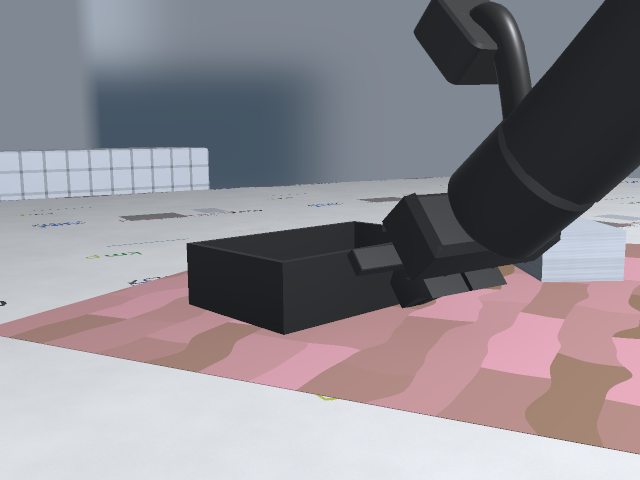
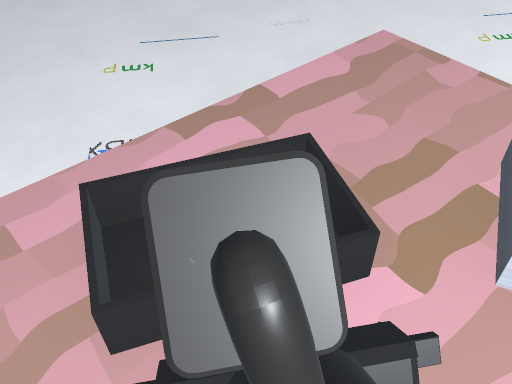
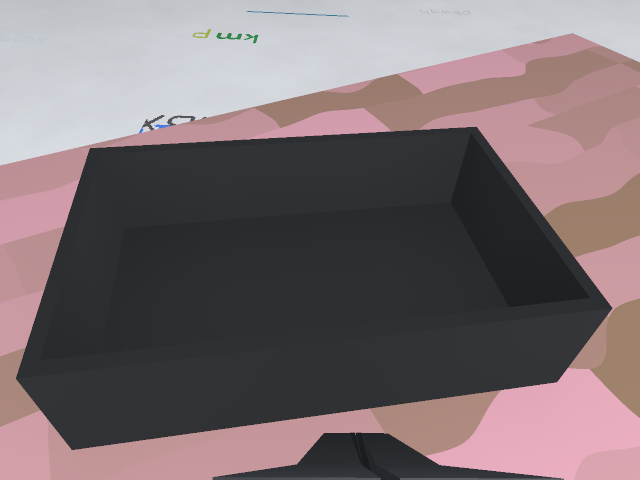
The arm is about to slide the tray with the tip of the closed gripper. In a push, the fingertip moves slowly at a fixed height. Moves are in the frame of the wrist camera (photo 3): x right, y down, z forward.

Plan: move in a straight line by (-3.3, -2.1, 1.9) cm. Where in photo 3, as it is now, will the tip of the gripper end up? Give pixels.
(234, 361)

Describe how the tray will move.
It slides, and turns clockwise by about 15° (seen from above).

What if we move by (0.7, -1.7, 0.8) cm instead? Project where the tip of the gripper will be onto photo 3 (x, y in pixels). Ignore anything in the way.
(377, 384)

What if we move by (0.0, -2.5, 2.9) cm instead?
(347, 339)

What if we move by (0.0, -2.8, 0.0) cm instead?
(354, 352)
